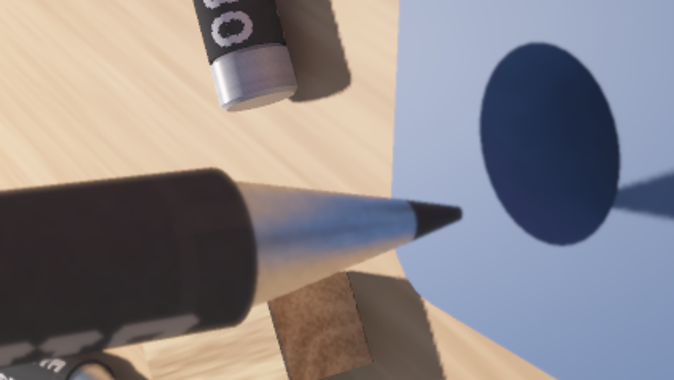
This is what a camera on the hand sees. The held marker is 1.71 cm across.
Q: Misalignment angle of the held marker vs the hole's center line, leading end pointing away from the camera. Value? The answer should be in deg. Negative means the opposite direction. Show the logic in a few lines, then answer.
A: Leading end at (458, 213)
50 mm back along its center line: (48, 271)
If it were straight, that would be at (61, 310)
The difference has a component of 5.7 px away from the camera
At about 3.63 px/mm, that's 5.7 / 3.63 = 1.6 mm
Its rear end leans asin(1.6 / 50) = 2° that way, so its leading end points towards the camera
=> -2
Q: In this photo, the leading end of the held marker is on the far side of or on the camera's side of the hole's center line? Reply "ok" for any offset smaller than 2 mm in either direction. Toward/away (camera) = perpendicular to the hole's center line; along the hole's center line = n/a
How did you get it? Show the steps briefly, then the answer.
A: Leading end at (458, 213), hole at (545, 145)
Gap along the axis ≈ 10.1 mm
Pushed straight in, it lands at (523, 197)
Its miss has a component of 33.7 px away from the camera
Scale that way ≈ 5.46 px/mm
Offset = 33.7 / 5.46 = 6.2 mm
=> far side
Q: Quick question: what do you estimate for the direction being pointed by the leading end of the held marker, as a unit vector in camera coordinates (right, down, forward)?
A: [0.85, -0.11, 0.52]
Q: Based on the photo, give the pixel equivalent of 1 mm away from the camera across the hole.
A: 5.6
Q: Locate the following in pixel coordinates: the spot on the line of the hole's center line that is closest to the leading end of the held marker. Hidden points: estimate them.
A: (479, 159)
